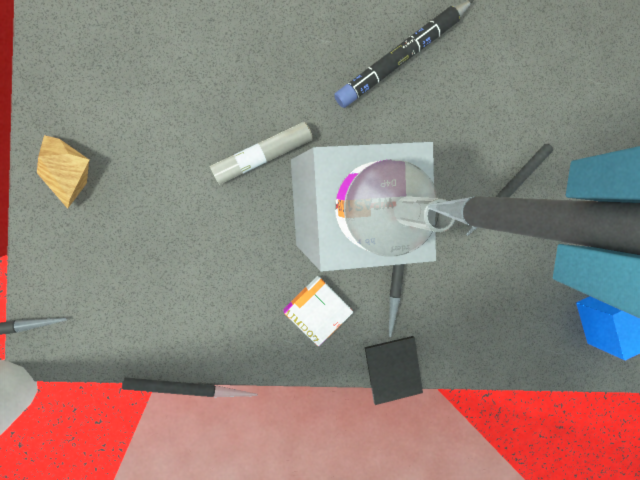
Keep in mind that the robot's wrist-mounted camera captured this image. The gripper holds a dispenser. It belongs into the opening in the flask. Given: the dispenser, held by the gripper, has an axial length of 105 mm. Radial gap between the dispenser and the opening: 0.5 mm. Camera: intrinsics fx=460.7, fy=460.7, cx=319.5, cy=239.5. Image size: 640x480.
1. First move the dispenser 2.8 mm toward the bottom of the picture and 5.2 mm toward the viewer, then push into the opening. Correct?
Not yet. That move goes the wrong way. Move the dispenser 2.8 mm toward the bottom of the picture and 5.2 mm away from the viewer. Then guide it straight in.
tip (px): (430, 206)
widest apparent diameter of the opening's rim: 27 px
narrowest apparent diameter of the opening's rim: 25 px
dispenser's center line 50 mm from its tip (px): (504, 214)
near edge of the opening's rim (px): (427, 213)
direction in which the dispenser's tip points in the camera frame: [-0.17, -0.11, 0.98]
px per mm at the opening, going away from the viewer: 2.4
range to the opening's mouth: 18.3 cm
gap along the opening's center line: 1.5 mm
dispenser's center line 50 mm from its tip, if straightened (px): (504, 214)
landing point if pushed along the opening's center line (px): (428, 206)
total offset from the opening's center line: 5.9 mm
